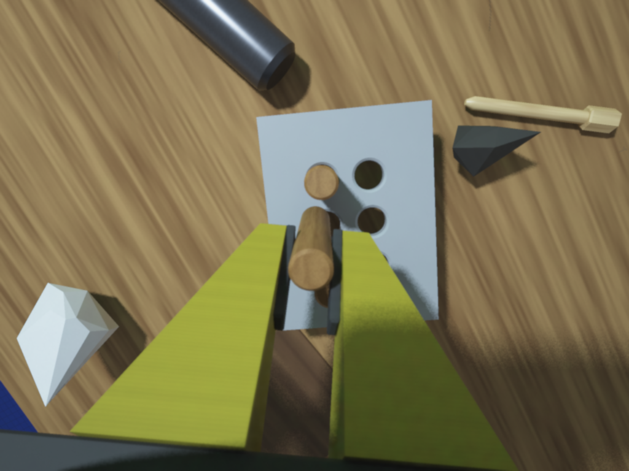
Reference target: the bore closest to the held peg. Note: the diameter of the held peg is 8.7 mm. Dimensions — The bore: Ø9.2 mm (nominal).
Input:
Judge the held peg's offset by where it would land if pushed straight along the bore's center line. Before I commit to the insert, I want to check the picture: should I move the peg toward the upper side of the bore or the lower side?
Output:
Move it toward the lower side in the picture.

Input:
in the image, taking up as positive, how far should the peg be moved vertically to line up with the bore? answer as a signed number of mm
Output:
-2 mm

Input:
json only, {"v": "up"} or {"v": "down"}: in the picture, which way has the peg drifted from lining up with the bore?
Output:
{"v": "up"}

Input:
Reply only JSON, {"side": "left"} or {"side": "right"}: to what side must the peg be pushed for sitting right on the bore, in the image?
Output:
{"side": "right"}

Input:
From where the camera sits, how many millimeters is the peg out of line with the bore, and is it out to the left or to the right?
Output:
3 mm, to the left

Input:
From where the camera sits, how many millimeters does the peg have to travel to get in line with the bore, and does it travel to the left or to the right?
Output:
3 mm, to the right

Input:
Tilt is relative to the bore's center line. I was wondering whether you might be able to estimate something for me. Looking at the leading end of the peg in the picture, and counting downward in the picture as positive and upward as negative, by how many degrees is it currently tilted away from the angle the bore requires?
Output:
-5°
